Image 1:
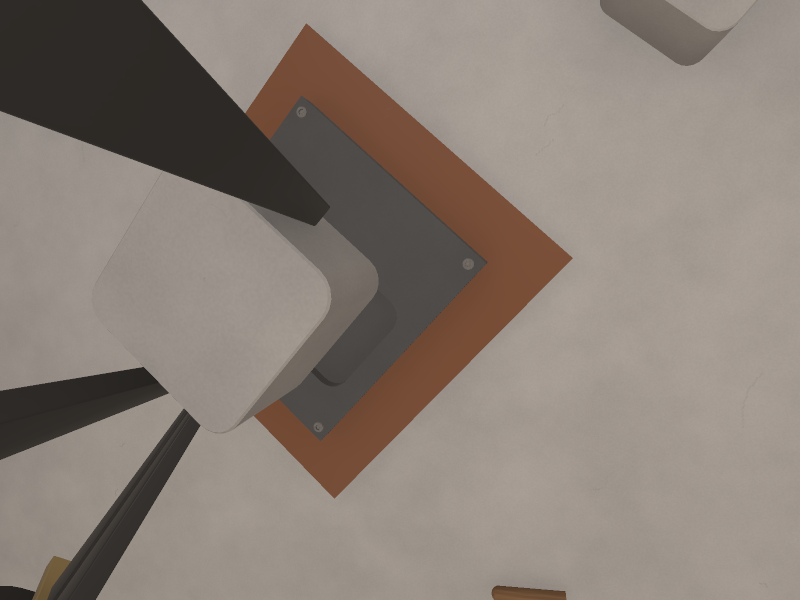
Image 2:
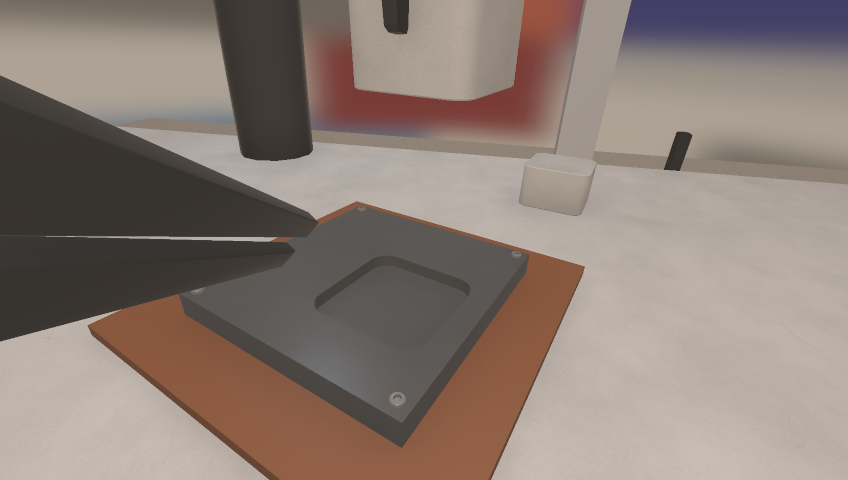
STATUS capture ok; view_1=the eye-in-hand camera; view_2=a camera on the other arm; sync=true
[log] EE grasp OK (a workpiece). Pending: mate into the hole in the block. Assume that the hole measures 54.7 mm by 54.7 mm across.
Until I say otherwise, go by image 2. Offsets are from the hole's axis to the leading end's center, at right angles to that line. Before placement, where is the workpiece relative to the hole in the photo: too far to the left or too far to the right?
It's too far to the right.
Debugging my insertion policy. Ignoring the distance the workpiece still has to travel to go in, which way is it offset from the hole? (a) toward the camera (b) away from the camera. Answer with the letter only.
b
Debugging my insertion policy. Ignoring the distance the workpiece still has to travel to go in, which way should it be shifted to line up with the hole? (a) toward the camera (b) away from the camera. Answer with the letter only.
a
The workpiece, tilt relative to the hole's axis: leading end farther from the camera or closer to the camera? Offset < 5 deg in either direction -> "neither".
neither
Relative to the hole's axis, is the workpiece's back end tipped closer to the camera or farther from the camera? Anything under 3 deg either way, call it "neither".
neither
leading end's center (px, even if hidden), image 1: [275, 283]
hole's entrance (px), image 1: [328, 317]
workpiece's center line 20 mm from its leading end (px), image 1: [234, 292]
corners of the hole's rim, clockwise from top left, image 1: [322, 237], [405, 315], [333, 394], [257, 318]
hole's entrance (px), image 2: [395, 294]
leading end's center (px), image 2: [436, 86]
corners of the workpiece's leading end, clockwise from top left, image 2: [348, 88], [416, 76], [516, 85], [466, 102]
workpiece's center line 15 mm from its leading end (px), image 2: [438, 44]
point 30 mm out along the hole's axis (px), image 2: [395, 233]
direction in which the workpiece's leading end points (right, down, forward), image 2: [-0.02, 0.87, 0.50]
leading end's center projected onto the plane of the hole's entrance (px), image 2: [428, 264]
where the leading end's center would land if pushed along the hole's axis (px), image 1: [365, 269]
